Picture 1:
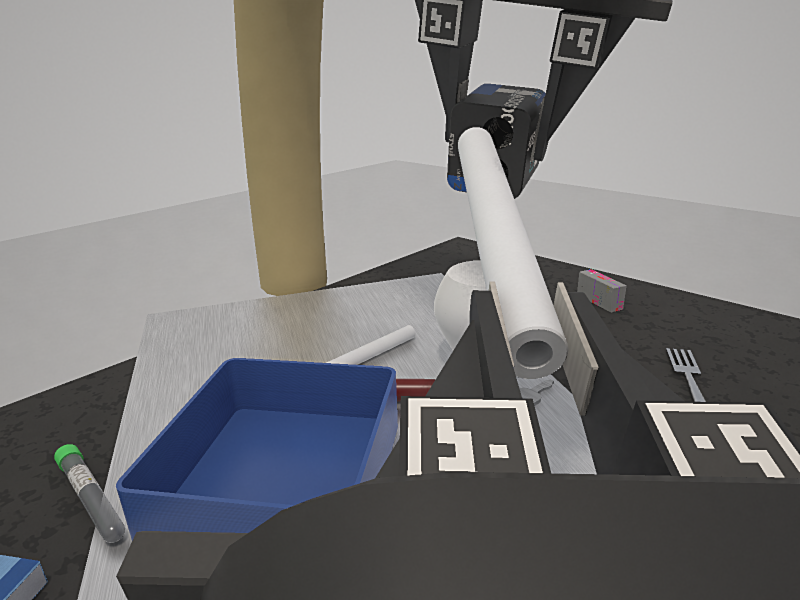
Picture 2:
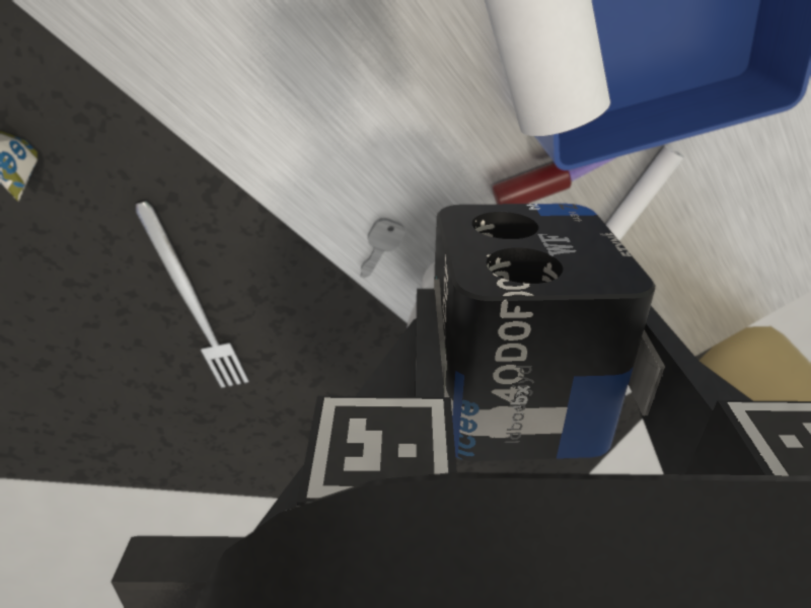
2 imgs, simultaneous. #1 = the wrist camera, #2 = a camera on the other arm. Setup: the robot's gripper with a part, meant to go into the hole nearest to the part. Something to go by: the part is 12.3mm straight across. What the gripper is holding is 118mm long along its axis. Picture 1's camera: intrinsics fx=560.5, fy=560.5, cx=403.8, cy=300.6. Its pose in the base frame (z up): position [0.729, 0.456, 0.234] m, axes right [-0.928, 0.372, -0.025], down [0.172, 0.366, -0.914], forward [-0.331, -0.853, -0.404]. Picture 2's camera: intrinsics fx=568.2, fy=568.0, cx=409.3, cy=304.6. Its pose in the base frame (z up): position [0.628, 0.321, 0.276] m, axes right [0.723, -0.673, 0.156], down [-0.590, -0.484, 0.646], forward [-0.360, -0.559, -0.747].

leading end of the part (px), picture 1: [475, 144]
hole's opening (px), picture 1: [497, 133]
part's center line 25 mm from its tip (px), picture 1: [482, 169]
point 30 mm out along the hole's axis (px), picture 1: [475, 157]
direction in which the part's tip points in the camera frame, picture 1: [0.01, -0.55, 0.83]
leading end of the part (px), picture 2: [563, 115]
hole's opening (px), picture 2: [524, 264]
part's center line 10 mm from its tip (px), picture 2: [546, 41]
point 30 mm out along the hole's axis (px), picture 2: [550, 71]
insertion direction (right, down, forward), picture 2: [-0.01, 0.84, 0.53]
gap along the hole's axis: 25 mm
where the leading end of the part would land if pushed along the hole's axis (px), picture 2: [539, 272]
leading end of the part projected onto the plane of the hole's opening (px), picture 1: [493, 125]

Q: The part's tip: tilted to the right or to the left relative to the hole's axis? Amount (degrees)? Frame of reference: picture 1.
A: 22 degrees left

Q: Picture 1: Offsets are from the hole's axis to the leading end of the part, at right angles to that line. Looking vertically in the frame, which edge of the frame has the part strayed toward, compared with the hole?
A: The top edge

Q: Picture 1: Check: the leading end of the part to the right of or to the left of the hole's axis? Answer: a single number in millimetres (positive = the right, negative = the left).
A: -2

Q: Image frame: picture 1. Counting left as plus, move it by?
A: -2 mm
